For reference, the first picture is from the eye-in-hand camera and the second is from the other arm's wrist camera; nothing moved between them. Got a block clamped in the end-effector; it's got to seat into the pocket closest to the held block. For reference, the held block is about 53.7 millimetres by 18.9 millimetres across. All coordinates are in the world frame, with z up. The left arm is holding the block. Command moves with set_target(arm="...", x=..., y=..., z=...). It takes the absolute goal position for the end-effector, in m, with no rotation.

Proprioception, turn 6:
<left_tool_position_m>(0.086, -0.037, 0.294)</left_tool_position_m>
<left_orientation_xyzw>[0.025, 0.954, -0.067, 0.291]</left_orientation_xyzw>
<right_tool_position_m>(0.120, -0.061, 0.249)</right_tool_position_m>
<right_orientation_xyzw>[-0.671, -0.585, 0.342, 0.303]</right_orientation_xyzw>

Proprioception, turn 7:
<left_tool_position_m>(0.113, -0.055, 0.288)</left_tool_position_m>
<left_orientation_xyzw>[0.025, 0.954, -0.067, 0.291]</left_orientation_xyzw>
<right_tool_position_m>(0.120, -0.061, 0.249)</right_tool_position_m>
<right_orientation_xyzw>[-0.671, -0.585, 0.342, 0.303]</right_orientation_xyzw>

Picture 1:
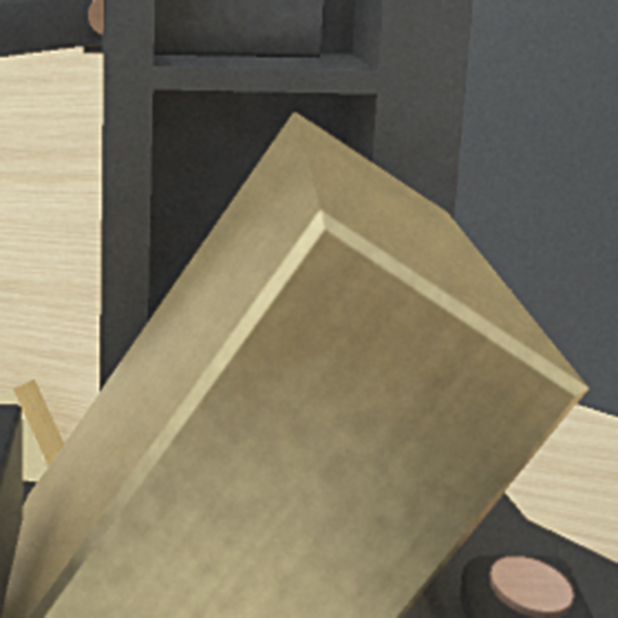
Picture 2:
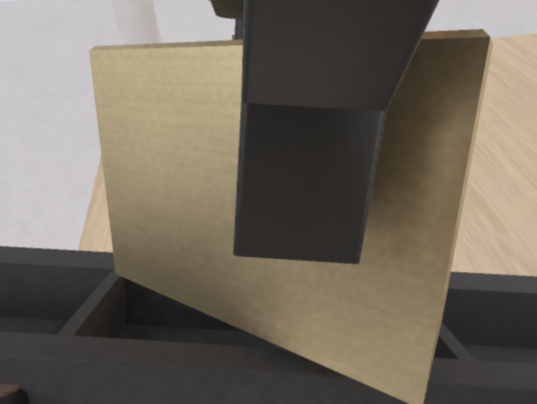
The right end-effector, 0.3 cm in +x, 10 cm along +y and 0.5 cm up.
set_target(arm="right", x=0.123, y=0.039, z=0.254)

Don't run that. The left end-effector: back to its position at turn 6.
set_target(arm="left", x=0.086, y=-0.037, z=0.294)
